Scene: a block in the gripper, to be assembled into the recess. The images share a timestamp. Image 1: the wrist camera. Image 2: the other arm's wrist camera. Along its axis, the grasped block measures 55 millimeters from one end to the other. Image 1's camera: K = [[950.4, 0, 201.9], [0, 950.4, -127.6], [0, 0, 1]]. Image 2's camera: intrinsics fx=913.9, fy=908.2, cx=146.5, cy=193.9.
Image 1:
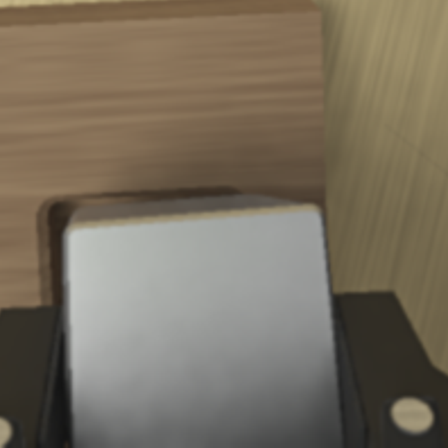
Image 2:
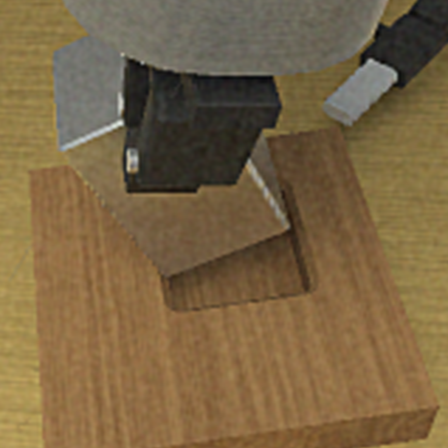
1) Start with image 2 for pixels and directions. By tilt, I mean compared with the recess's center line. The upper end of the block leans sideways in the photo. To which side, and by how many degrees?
Left, 22.0°
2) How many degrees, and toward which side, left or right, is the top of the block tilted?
22.0 degrees, left
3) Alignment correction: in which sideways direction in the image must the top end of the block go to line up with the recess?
Right
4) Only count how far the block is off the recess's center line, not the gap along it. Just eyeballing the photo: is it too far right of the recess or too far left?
It's too far left.
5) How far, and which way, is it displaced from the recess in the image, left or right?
4 mm left
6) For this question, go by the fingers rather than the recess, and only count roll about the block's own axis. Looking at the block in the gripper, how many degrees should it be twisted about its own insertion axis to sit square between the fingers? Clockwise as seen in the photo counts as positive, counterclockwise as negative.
1.6°
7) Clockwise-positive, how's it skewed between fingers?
-1.6°
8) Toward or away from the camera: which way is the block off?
Away from the camera
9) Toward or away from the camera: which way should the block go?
Toward the camera
